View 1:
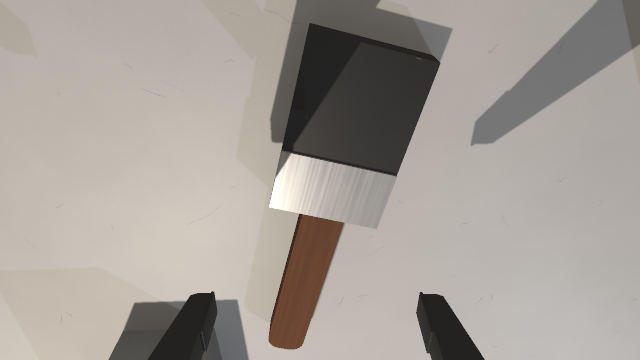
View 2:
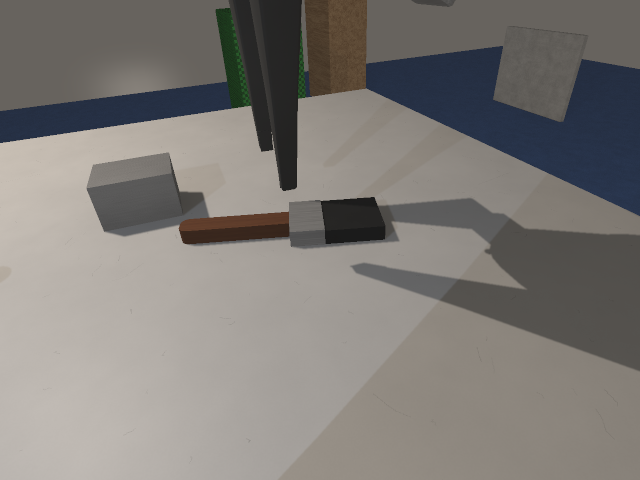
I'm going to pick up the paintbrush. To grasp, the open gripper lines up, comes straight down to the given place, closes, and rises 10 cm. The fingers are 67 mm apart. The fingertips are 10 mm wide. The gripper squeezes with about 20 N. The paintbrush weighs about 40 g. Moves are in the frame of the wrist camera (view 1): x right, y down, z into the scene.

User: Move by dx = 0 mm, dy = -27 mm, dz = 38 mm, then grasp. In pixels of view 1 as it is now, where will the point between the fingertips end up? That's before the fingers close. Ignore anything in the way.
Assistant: (317, 212)

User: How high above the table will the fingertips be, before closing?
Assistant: 8 mm

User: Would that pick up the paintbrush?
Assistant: Yes

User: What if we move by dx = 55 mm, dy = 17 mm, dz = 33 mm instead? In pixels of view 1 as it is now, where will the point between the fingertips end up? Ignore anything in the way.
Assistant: (450, 318)

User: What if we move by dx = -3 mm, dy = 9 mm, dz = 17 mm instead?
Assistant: (309, 312)

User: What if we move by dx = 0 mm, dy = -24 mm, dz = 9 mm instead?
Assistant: (317, 226)
